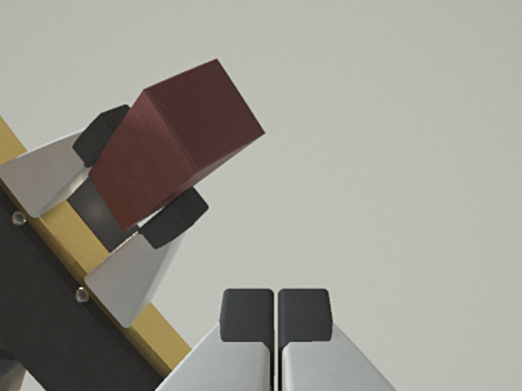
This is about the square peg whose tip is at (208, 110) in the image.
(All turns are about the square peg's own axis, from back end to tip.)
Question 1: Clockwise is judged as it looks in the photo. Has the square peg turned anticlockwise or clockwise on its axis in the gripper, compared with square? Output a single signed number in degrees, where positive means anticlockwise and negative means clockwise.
-7
